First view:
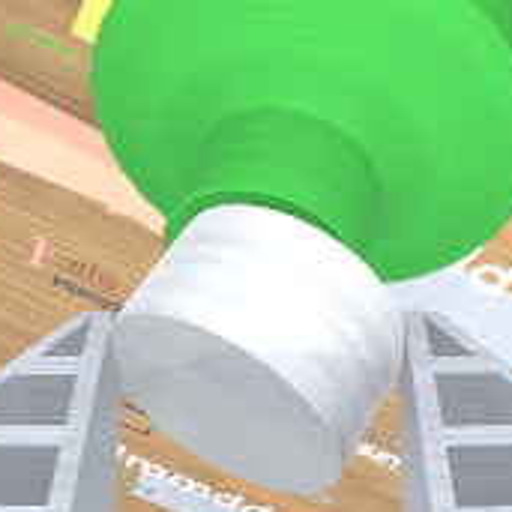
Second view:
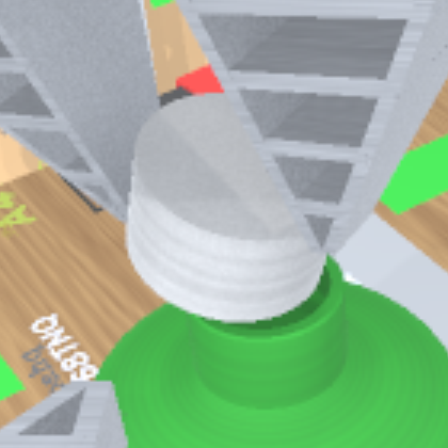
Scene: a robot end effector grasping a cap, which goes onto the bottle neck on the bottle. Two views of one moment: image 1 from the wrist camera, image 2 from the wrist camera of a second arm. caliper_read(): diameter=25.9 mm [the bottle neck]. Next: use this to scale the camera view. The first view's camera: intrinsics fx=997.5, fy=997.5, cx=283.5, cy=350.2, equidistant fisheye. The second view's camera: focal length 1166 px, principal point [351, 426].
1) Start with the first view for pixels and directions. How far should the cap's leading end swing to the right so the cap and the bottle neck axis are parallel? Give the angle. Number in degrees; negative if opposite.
-14

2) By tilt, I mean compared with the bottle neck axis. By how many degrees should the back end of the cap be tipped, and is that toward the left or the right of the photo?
14°, toward the right.

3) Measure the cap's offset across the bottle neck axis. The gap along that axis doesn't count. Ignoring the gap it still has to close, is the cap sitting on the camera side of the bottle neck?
Yes

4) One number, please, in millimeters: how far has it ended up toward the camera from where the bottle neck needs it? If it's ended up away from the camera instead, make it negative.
+2.6 mm

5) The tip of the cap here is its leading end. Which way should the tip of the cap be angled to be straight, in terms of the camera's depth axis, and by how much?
Away from the camera, 5°

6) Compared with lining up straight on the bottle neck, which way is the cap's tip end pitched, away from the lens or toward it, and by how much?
Toward the lens, 5°

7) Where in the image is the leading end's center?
[292, 300]

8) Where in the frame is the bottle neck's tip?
[260, 262]

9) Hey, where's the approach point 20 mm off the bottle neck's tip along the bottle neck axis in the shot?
[216, 389]

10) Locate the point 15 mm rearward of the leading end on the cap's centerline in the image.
[229, 393]

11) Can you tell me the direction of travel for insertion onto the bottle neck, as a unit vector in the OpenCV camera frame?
[0.24, -0.78, 0.57]

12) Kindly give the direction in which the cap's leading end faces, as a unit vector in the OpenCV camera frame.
[0.48, -0.73, 0.49]

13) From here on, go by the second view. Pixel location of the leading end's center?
[226, 247]

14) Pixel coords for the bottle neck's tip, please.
[264, 284]

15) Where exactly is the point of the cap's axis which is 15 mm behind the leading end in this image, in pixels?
[240, 175]

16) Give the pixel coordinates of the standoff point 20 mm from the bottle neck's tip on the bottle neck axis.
[254, 180]

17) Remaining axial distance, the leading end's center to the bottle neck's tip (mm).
6.2 mm

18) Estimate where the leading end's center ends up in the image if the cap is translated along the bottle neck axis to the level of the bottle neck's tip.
[229, 277]

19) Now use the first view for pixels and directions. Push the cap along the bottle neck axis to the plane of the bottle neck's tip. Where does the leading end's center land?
[303, 262]
